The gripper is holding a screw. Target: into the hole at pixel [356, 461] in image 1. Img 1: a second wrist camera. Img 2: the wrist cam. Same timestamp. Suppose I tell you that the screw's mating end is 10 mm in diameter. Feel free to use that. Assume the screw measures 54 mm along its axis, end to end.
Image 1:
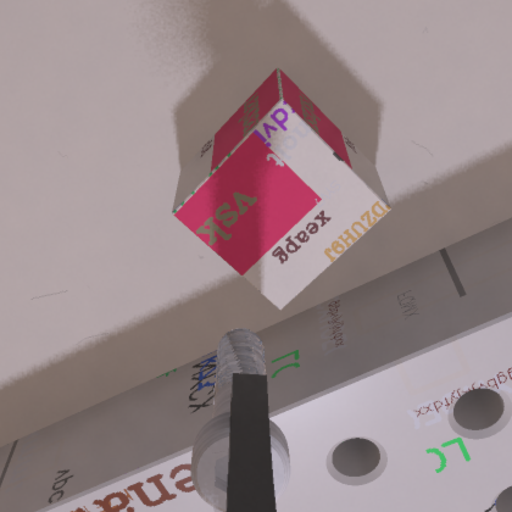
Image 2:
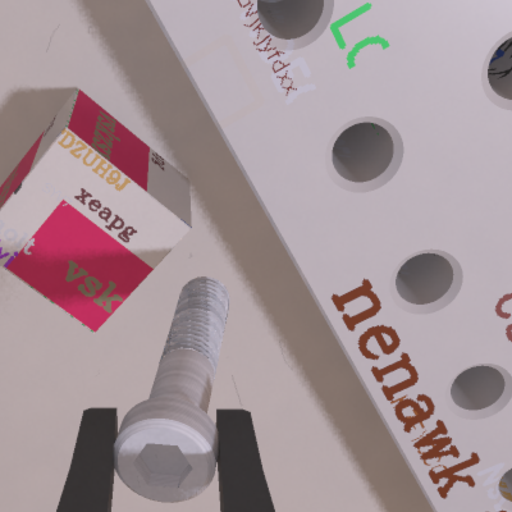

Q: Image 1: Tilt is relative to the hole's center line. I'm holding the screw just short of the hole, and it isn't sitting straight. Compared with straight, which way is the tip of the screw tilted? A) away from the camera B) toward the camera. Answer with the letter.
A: A
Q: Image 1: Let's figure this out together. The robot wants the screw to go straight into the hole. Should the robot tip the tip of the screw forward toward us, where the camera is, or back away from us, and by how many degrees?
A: Forward toward us, 8 degrees.
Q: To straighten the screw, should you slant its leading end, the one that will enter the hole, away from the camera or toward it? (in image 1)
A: toward
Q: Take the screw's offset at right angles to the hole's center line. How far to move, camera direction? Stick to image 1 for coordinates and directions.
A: 31.9 mm away from the camera.
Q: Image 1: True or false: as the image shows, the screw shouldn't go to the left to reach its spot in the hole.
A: True
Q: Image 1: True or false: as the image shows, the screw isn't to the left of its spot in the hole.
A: False
